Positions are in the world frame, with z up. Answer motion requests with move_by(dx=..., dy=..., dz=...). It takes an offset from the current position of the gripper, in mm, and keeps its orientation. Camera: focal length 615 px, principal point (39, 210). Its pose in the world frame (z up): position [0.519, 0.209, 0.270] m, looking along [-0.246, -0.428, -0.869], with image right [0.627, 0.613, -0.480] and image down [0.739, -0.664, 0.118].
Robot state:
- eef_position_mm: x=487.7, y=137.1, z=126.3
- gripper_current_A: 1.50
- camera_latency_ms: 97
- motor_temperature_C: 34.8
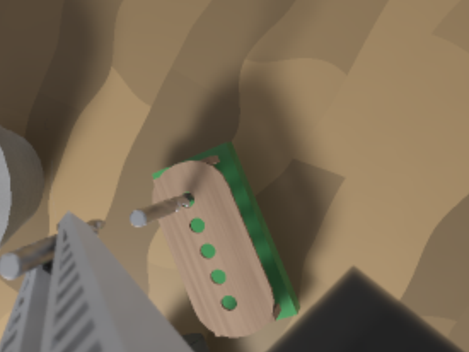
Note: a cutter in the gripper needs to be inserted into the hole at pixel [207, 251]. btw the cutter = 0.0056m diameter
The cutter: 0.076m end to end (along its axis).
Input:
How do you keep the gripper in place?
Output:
move_by(dx=0.0, dy=0.0, dz=0.0)
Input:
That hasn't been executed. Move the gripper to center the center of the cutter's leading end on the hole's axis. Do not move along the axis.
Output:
move_by(dx=26.9, dy=3.5, dz=0.0)
